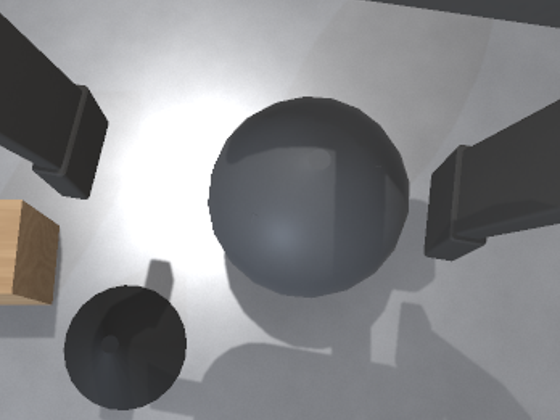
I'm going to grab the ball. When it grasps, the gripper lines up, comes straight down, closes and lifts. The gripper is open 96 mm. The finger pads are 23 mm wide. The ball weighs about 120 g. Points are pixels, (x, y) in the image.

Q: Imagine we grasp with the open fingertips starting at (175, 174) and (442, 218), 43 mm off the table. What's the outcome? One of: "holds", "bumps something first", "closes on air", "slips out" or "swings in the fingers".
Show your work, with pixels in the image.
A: Way in: clear.
The fingers overlap it by 30 mm from their tips.
Width at the pads: 70 mm
Once gripped, the pads press on it about 10° from head-on.
Weight: about 120 g
Center of mass: (306, 199), 1 mm horizontally from the middle of where it's gripped
The pads can hold that.
Answer: holds
